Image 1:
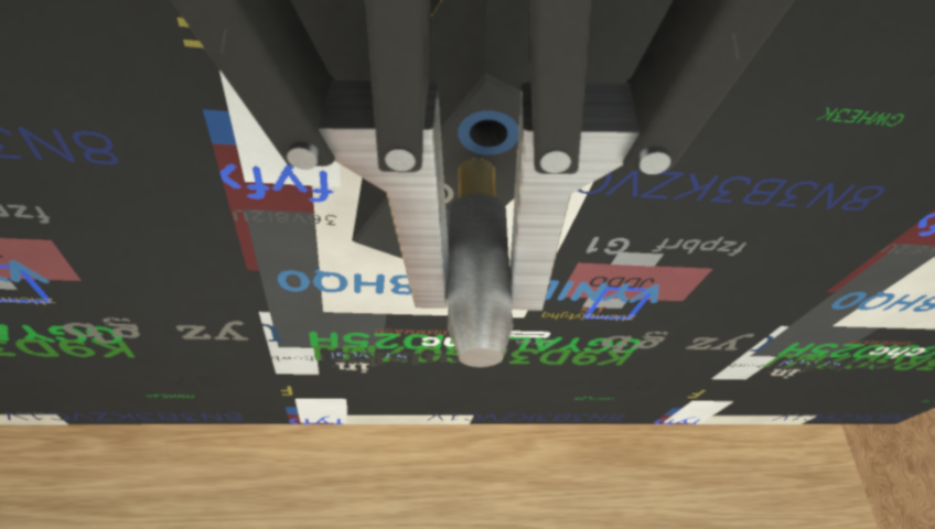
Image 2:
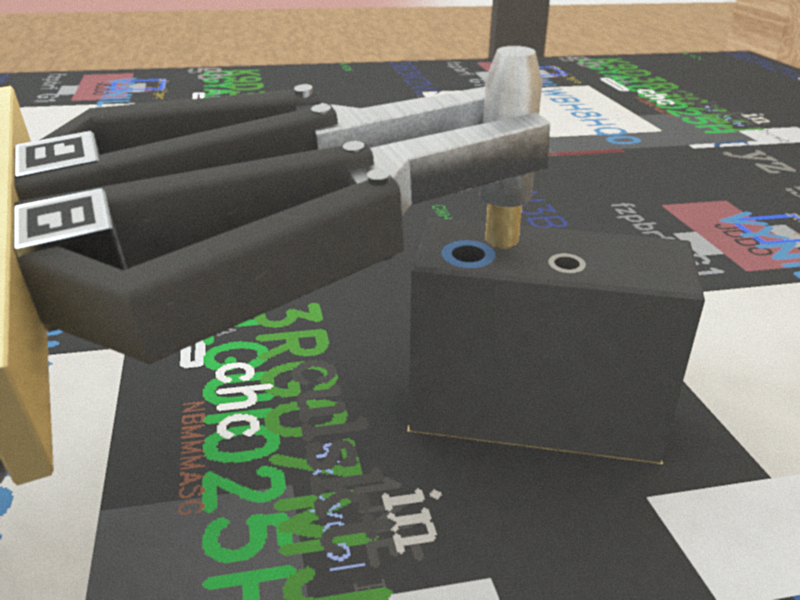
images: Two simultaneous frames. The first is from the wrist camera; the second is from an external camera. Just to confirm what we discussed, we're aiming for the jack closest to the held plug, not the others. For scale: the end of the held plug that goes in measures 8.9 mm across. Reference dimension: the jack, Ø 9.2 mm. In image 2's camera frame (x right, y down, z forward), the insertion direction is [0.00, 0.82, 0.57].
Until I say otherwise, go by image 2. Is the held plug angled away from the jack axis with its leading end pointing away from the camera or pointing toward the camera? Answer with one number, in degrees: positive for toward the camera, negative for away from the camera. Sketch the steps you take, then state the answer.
If it were straight, the held plug would be seen about 60° from end-on
It's seen about 62° from end-on
Its rear end leans 62 - 60 = 2° away from the camera, so its leading end points toward the camera
=> 2

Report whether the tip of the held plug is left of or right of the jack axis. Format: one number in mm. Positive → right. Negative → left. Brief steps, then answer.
Leading end at [501, 243], jack at [468, 253]
Gap along the axis ≈ 3.0 mm
Pushed straight in, it lands at [500, 253]
Its miss has a component of 32.3 px right
Scale that way ≈ 3.71 px/mm
Offset = 32.3 / 3.71 = 8.7 mm
=> 8.7

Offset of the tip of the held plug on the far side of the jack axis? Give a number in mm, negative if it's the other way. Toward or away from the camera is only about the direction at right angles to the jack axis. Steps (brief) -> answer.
Image 2: leading end at [501, 243], jack at [468, 253]
Image 1: leading end at [476, 166], jack at [488, 133]
Let g be the gap along the axis, d the offset away from image 2's camera, and s the offset to the right in image 2
s ≈ 8.7 mm
In image 2 it looks 3.2 mm out along the axis: 0.86 g + 0.51 d - 0.01 s = 3.2
In image 1 it looks -2.9 mm across the axis (right is positive): 0.87 d - 0.49 s = -2.9
Solving: g = 2.9 mm, d = 1.6 mm
=> 1.6

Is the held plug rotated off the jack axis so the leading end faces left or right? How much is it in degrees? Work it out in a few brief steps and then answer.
Leading end at [501, 243]
50 mm back along its center line: [515, 55]
If it were straight, that would be at [518, 57]
The difference has a component of 2.7 px left
At about 4.31 px/mm, that's 2.7 / 4.31 = 0.6 mm
Its rear end leans asin(0.6 / 50) = 1° that way, so its leading end points right
=> 1° right

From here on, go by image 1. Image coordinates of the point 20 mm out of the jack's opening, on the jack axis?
[487, 199]

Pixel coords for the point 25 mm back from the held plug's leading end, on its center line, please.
[478, 251]

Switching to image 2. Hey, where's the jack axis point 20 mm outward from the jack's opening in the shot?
[472, 186]

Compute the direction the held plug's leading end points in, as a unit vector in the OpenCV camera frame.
[0.00, 0.85, 0.53]

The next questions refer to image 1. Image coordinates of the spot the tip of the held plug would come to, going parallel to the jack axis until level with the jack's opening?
[476, 157]

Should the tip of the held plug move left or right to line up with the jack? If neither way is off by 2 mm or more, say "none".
right

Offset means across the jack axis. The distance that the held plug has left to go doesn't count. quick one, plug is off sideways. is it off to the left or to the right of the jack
to the left

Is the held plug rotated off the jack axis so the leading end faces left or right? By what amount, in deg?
2° left

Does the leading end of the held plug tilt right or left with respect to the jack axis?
left
